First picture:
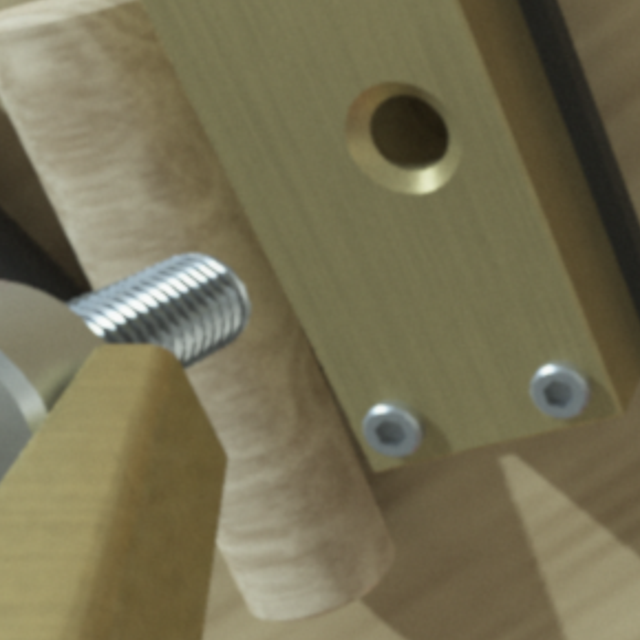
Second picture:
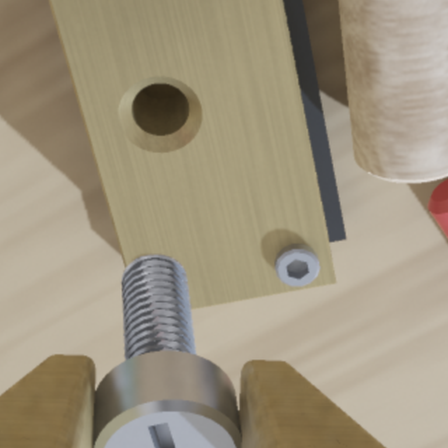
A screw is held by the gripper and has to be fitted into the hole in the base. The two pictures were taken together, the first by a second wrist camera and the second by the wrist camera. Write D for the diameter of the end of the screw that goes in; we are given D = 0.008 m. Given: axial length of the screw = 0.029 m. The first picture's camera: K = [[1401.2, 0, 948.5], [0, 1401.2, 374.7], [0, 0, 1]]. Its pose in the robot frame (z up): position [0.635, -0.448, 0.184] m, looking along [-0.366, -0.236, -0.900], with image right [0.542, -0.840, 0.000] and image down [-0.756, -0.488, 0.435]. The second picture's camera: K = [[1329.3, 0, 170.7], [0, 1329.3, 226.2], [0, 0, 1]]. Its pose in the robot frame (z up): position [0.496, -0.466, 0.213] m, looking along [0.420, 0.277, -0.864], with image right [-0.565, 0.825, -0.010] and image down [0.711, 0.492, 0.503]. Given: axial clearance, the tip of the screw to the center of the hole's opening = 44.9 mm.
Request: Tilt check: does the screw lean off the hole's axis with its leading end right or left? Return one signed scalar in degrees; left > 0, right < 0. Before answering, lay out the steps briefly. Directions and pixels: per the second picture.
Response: Leading end at (154, 278)
20 mm back along its center line: (163, 396)
If it were straight, that would be at (150, 381)
The difference has a component of 14.5 px right
At about 9.5 px/mm, that's 14.5 / 9.5 = 1.5 mm
Its tail end leans asin(1.5 / 20) = 4° that way, so its leading end points left
Answer: 4
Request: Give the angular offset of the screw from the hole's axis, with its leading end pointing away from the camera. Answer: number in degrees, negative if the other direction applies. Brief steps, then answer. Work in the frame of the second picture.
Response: If it were straight, the screw would be seen about 32° from end-on
It's seen about 39° from end-on
Its tail end leans 39 - 32 = 7° away from the camera, so its leading end points towards the camera
Answer: -7
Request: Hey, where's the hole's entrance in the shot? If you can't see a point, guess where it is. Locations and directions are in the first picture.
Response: (403, 138)
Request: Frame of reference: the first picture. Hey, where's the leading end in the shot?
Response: (204, 299)
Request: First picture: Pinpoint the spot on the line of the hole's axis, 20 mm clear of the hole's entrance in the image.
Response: (329, 198)
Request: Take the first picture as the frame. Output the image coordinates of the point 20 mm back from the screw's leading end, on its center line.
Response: (31, 385)
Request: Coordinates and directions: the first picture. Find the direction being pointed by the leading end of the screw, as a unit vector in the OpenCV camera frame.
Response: [0.07, -0.34, 0.94]
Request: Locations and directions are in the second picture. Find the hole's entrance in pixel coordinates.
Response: (160, 115)
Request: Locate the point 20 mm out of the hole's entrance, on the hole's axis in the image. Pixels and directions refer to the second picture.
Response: (157, 179)
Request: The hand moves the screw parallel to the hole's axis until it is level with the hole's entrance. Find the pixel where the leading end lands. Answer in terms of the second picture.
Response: (160, 114)
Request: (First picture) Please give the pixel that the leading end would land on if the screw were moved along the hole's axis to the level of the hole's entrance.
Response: (403, 139)
